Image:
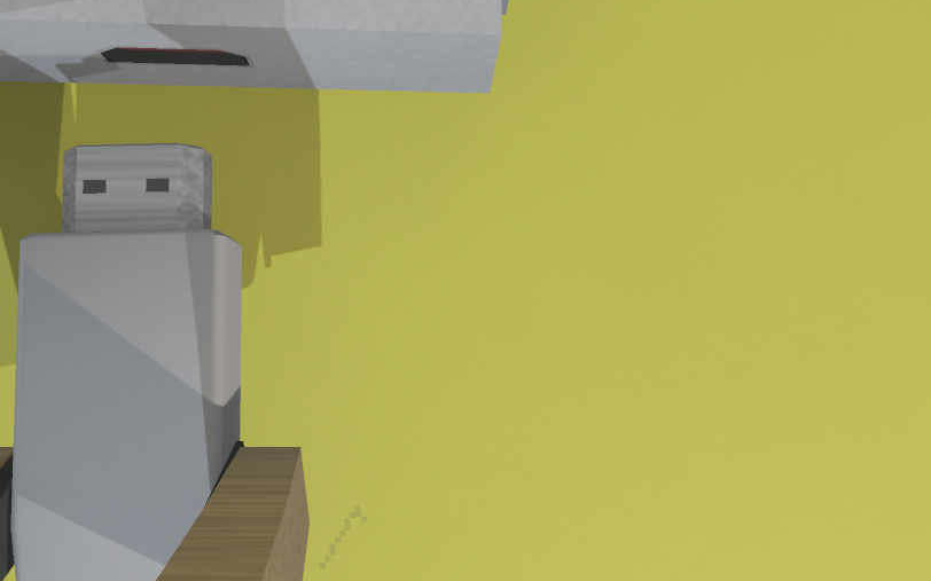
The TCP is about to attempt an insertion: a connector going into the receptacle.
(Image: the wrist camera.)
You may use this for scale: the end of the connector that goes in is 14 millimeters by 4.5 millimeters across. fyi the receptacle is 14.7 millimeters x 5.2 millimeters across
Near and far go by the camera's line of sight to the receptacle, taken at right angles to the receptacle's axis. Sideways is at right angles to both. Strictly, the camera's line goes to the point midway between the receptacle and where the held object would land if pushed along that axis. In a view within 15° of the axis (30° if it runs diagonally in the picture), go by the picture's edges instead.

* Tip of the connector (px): (135,149)
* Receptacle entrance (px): (174,56)
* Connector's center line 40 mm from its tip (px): (127,555)
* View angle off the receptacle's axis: 73°
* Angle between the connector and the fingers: 58°
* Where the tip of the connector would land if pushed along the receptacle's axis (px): (137,43)
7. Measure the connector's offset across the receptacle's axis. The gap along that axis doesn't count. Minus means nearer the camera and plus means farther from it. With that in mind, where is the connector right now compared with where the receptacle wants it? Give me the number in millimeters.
-3 mm
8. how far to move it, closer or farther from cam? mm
farther, 3 mm
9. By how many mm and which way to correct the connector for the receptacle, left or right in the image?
4 mm right
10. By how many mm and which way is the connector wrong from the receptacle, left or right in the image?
4 mm left
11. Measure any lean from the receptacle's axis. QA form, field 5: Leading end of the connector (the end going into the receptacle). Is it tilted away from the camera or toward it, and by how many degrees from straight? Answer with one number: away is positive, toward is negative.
2°
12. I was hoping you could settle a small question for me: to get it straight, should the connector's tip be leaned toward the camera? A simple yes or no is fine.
Yes
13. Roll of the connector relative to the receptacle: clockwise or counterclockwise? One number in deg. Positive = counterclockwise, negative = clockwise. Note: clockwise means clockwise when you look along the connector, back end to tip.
7
